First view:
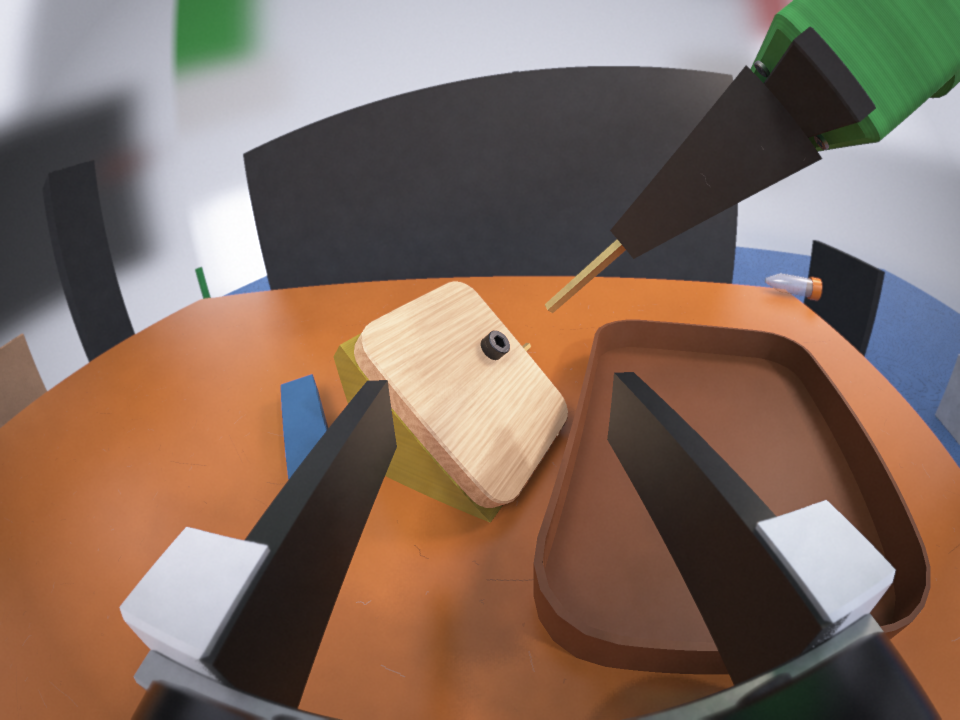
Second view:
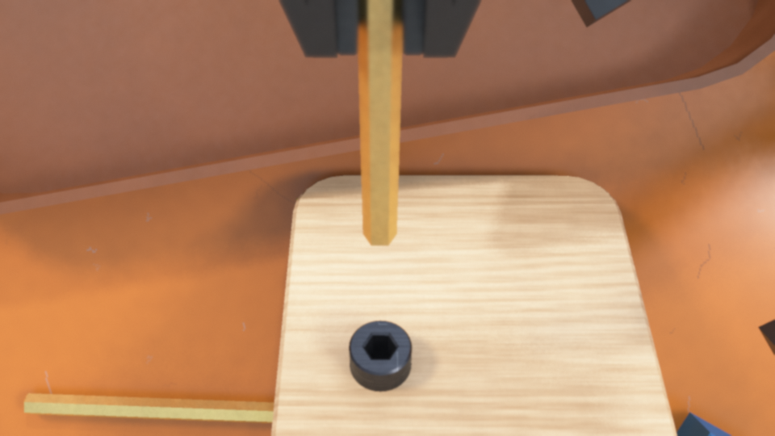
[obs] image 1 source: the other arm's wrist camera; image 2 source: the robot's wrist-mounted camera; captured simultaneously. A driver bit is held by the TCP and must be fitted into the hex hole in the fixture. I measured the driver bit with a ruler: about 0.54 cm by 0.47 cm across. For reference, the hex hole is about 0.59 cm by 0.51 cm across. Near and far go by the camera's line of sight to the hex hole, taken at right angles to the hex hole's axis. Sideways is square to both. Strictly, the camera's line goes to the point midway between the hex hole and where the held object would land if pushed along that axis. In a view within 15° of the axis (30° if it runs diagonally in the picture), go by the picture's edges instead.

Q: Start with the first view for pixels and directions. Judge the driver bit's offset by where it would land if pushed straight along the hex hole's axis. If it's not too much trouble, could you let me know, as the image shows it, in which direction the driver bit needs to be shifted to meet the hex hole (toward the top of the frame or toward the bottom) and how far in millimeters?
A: Toward the top of the frame, 2.4 mm

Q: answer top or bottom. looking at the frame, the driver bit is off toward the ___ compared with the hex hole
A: bottom

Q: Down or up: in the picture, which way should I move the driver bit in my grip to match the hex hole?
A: up

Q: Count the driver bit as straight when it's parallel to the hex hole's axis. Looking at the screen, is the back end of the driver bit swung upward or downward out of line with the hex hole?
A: upward

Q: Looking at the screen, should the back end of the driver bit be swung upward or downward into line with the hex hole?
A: downward
